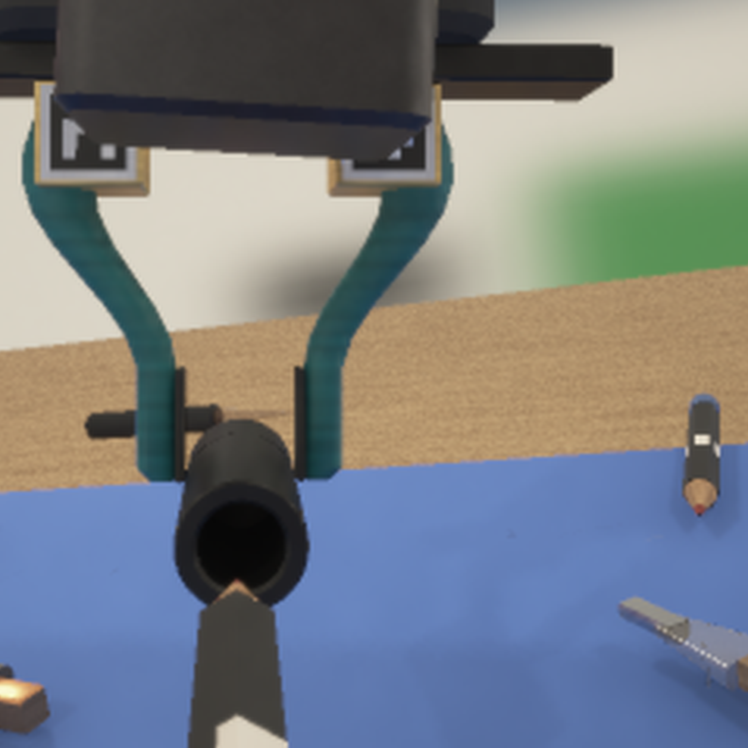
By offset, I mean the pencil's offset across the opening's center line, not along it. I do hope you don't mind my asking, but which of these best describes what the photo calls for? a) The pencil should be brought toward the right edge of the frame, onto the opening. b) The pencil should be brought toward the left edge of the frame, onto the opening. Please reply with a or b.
a

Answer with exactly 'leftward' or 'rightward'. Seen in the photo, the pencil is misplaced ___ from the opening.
leftward

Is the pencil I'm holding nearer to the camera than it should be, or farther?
It's farther than it should be.
